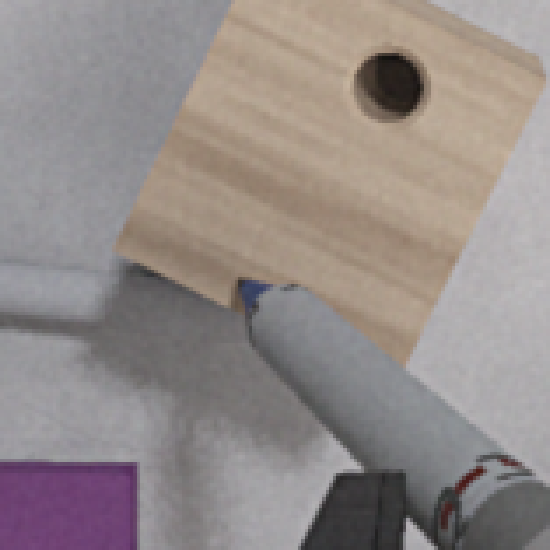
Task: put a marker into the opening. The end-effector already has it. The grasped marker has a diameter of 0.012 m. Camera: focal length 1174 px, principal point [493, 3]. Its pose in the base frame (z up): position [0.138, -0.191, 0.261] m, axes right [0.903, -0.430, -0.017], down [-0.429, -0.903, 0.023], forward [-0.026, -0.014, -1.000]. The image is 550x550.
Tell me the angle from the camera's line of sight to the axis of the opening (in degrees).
8.2°
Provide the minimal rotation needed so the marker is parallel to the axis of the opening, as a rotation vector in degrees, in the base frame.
[-14, -25, 0]
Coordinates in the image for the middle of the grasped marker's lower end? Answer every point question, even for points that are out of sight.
[240, 280]
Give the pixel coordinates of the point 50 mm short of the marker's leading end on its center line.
[342, 377]
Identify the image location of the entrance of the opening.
[386, 88]
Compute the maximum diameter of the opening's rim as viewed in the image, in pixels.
72 px
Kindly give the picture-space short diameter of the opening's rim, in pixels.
71 px
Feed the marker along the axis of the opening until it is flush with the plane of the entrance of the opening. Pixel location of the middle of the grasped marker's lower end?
[243, 277]
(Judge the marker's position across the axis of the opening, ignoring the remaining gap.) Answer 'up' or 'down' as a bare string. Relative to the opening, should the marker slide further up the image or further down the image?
up
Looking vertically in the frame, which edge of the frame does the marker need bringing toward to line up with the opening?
The top edge
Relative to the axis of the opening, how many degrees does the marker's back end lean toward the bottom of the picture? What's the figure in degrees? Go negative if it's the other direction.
1.7
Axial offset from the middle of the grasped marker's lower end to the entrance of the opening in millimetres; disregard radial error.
Can't tell exactly from nearly end-on: about 0 to 11 mm. A side view would settle it.
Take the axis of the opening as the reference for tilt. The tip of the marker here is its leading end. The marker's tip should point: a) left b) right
b
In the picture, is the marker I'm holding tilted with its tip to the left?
Yes
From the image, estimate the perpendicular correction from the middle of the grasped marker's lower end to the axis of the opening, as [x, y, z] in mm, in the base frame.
[36.7, 19.1, 0.0]
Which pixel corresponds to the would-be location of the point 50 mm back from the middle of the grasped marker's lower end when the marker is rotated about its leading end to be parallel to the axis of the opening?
[150, 381]
